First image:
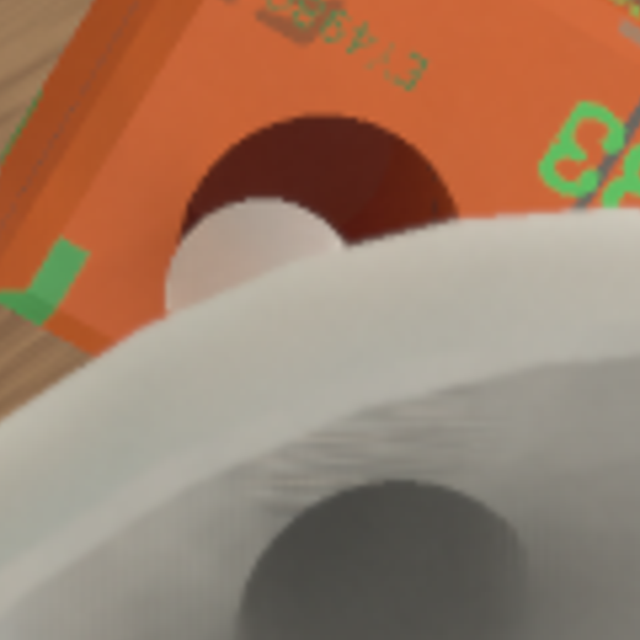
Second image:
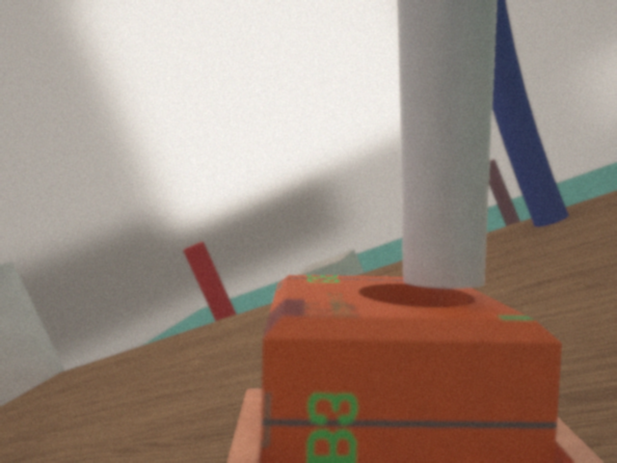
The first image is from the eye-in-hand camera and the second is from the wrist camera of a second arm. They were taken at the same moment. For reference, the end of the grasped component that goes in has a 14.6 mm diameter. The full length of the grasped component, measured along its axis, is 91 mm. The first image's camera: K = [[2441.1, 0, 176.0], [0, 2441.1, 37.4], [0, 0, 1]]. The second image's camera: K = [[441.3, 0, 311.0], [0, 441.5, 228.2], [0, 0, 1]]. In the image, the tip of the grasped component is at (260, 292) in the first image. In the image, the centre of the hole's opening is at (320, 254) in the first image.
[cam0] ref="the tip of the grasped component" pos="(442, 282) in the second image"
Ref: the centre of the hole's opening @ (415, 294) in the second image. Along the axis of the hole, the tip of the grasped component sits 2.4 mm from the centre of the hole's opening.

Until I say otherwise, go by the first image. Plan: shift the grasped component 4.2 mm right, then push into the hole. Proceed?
No. Swing the grasped component's rear end 2° left, pivoting on its leading end. Then make that move, and slide it straight in.
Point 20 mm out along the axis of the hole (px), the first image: (355, 352)
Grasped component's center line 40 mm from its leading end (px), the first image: (357, 539)
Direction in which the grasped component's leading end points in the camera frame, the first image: [-0.08, -0.18, 0.98]
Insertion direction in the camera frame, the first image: [-0.03, -0.18, 0.98]
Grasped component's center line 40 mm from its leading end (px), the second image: (445, 13)
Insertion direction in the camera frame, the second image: [-0.02, 1.00, 0.06]
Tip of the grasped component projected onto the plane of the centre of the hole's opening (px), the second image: (442, 297)
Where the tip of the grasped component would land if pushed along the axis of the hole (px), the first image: (257, 281)

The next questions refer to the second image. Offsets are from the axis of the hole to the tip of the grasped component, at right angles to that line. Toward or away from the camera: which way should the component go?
Away from the camera

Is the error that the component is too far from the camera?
No
